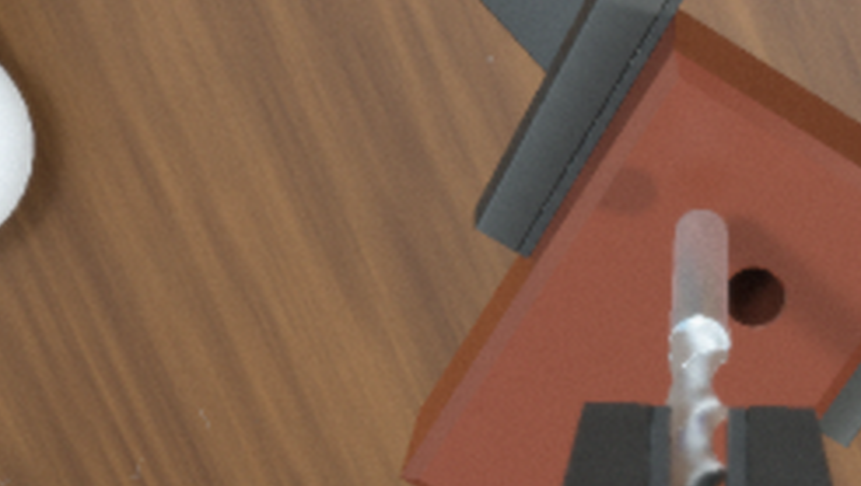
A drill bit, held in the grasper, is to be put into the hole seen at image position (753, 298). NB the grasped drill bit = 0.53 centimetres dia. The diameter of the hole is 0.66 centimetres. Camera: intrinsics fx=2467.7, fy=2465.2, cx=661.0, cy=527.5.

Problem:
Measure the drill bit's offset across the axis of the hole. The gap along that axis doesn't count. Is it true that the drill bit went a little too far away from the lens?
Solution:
No
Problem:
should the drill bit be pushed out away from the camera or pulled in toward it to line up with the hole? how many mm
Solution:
pushed out away from the camera, 10.3 mm
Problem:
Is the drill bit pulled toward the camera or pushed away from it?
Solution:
pulled
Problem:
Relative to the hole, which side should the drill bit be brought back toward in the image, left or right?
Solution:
Right
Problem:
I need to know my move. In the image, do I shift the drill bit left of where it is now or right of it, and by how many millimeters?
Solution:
Right of it, 5.3 mm
